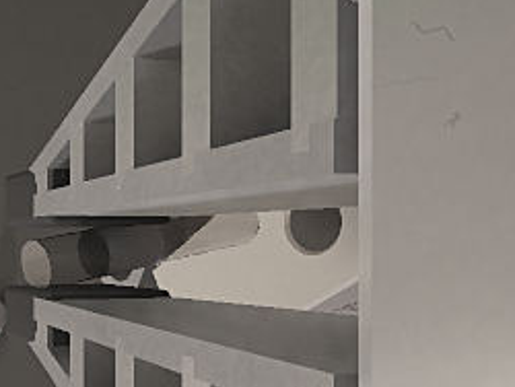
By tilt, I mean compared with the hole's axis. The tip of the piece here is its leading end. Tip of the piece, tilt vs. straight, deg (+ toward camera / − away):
-7°
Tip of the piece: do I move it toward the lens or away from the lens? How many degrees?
Toward the lens, 7°
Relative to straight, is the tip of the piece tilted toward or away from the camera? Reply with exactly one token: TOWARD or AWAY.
AWAY
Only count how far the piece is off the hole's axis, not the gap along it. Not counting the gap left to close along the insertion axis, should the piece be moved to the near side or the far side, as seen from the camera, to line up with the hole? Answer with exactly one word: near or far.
near
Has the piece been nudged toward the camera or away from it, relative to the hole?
Away from it
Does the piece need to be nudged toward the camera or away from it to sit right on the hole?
Toward it
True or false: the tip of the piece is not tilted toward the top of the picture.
False
